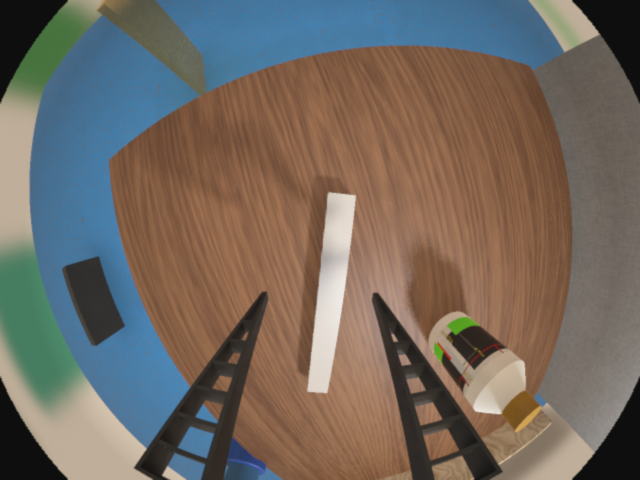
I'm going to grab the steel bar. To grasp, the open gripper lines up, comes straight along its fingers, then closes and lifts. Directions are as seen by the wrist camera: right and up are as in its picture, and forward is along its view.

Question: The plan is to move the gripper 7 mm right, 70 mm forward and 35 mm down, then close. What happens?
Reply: It's held firmly, and lifts cleanly.

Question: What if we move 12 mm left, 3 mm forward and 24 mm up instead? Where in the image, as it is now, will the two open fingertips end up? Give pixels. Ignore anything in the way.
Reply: (248, 253) and (352, 255)

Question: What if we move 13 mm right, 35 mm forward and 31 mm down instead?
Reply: (297, 323) and (376, 322)

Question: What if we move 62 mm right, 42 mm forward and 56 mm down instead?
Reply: (358, 346) and (424, 339)

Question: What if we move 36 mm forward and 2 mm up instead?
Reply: (279, 281) and (361, 281)

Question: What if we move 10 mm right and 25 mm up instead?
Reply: (283, 253) and (389, 254)

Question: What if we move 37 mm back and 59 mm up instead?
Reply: (246, 174) and (393, 176)

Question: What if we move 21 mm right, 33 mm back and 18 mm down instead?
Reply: (299, 352) and (426, 344)
